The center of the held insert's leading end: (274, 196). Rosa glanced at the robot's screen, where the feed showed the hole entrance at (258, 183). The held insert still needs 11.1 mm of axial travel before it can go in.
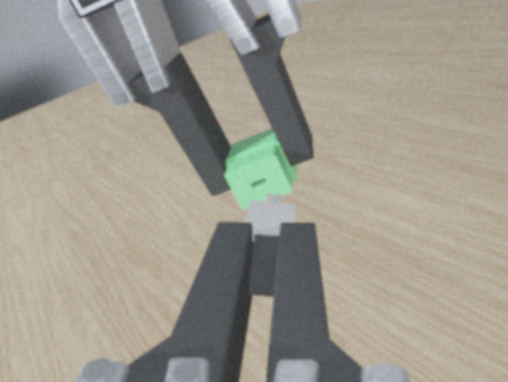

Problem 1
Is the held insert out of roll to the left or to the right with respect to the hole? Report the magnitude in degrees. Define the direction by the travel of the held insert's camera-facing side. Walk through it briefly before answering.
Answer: Across its tip, its midline runs from (265, 195) to (282, 196)
Matched to the hole, that would run from (266, 198) to (281, 193)
So it's rolled about 27° to the right
=> 27 degrees right
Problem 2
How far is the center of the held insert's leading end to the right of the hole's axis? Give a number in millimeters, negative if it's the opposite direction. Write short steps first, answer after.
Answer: Tip at (274, 196), hole at (258, 183)
Gap along the axis ≈ 11.1 mm
Pushed straight in, it lands at (276, 179)
Its miss has a component of 16.9 px to the right
Scale that way ≈ 2.83 px/mm
Offset = 16.9 / 2.83 = 6.0 mm
=> 6.0
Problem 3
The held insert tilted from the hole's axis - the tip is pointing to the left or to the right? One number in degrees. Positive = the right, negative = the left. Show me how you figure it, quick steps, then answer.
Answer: Tip at (274, 196)
30 mm back along its center line: (266, 253)
If it were straight, that would be at (266, 253)
The difference has a component of 0.0 px to the right
At about 3.74 px/mm, that's 0.0 / 3.74 = 0.0 mm
Its tail end leans asin(0.0 / 30) = 0° that way
=> 0
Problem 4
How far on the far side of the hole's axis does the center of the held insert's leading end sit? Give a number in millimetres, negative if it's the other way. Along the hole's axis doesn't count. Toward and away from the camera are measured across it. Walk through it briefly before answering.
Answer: Tip at (274, 196), hole at (258, 183)
Gap along the axis ≈ 11.1 mm
Pushed straight in, it lands at (276, 179)
Its miss has a component of 5.9 px nearer to the camera
Scale that way ≈ 2.54 px/mm
Offset = 5.9 / 2.54 = 2.3 mm
=> -2.3
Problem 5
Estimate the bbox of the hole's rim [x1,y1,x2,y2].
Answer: [249, 177, 267, 188]
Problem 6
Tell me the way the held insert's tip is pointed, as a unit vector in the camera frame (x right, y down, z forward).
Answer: [0.03, -0.29, 0.96]
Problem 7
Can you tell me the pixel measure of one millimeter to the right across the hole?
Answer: 2.8
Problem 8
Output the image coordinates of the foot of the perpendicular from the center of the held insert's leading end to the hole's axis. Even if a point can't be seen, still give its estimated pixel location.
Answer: (255, 199)
